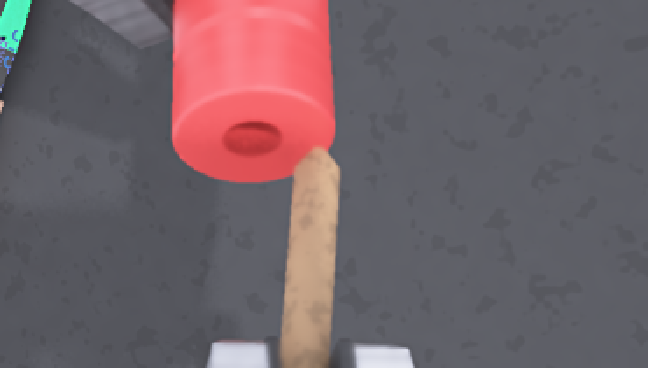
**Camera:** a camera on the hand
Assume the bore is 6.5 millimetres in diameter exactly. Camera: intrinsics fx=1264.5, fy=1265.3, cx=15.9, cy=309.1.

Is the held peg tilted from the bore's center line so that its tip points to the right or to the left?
right

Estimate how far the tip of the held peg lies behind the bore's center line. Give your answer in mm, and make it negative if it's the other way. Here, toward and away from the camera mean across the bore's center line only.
1.5

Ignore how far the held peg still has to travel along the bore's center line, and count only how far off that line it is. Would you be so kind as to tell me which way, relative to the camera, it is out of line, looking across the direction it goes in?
Away from the camera

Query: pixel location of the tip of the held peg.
[318, 150]

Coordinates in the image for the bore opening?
[252, 139]

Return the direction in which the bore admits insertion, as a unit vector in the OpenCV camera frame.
[0.07, -0.88, 0.48]

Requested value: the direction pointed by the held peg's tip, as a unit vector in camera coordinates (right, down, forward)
[0.17, -0.87, 0.47]

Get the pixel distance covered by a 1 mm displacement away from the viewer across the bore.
5.6

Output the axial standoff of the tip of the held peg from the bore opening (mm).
0.9

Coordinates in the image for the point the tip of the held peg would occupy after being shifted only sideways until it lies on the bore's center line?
[252, 145]
